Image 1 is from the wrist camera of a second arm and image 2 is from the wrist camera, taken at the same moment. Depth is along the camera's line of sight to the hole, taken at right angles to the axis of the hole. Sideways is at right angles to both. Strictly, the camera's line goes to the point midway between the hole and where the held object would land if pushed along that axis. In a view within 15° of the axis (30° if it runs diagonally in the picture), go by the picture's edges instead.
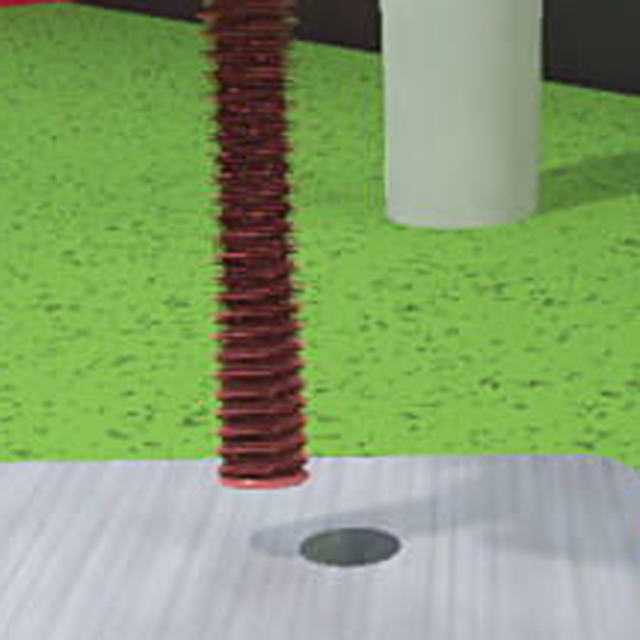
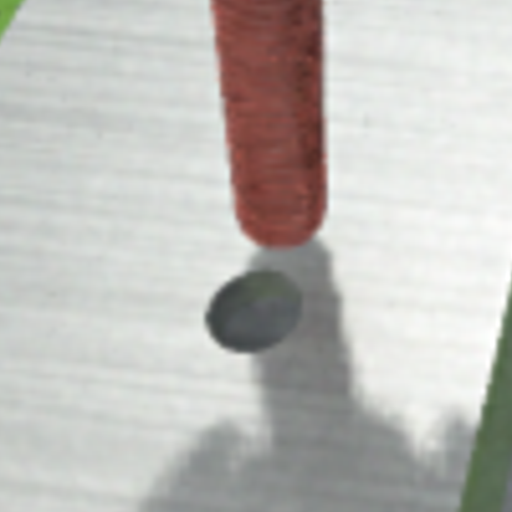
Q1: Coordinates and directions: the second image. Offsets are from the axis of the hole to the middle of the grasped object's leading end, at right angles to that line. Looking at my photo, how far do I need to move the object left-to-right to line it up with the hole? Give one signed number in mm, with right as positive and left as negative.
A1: -6.5 mm

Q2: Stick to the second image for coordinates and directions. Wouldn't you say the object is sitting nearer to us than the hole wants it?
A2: No

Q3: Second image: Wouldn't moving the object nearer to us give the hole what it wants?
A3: Yes

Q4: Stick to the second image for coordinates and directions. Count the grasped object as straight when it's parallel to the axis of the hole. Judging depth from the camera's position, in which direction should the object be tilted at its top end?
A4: Away from the camera's position

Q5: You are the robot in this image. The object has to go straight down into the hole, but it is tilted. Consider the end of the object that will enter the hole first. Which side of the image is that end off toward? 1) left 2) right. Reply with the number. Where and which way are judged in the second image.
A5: 1

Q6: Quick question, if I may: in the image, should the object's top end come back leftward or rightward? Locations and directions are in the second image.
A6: It should come back 8° leftward.

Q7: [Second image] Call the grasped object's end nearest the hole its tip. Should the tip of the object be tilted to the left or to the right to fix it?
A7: The tip should be tilted to the right.
